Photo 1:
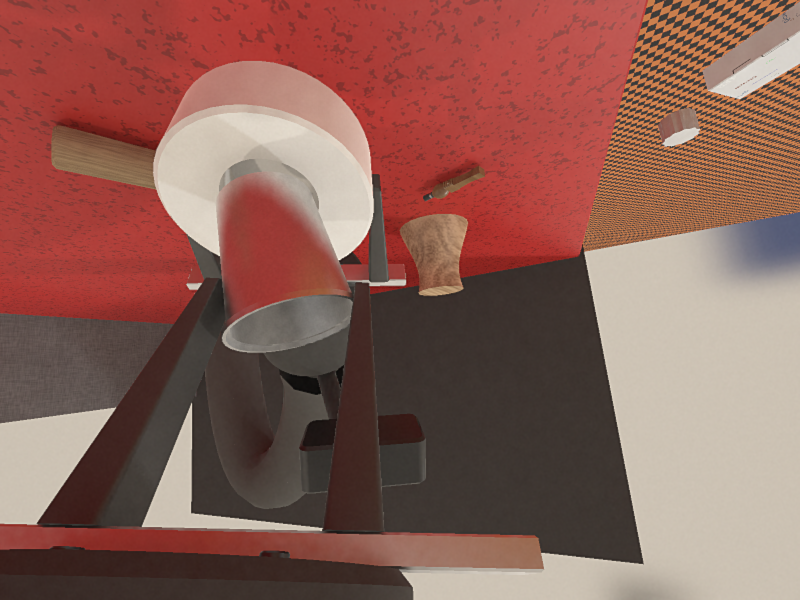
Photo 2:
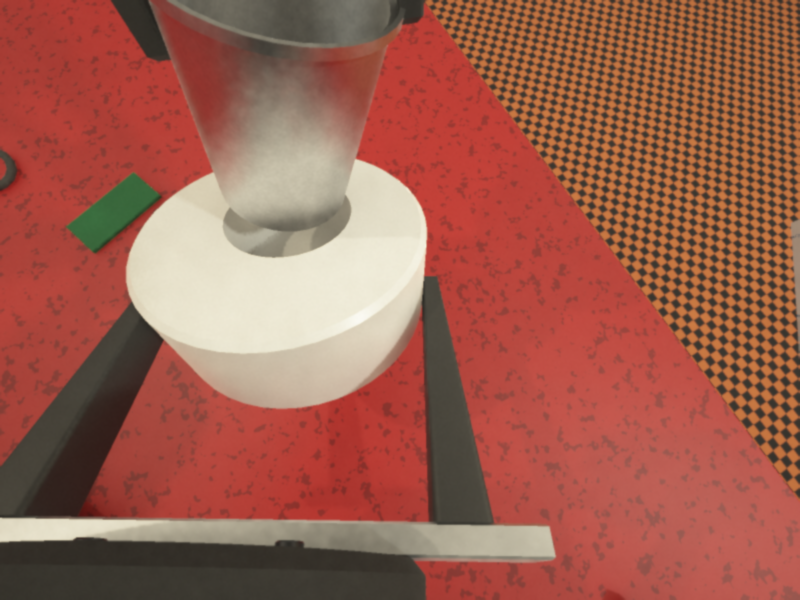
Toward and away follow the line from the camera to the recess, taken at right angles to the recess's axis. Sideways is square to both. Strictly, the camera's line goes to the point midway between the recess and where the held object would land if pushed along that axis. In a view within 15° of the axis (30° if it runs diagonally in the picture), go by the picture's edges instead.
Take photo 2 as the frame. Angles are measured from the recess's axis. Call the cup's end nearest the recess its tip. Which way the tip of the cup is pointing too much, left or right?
It points too much to the left.
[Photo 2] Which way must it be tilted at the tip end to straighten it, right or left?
right
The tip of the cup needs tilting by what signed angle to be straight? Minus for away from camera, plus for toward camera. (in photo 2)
+16.4°
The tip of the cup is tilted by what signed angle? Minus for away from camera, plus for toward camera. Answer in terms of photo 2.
-16.4°
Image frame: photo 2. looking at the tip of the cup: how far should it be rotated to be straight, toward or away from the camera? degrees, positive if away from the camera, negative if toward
-16.4°
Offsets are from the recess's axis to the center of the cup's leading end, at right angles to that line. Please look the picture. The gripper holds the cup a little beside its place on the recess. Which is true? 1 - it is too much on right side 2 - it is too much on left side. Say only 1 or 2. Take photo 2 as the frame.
1
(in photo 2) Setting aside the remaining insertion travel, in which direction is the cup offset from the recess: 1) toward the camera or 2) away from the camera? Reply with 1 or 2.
2
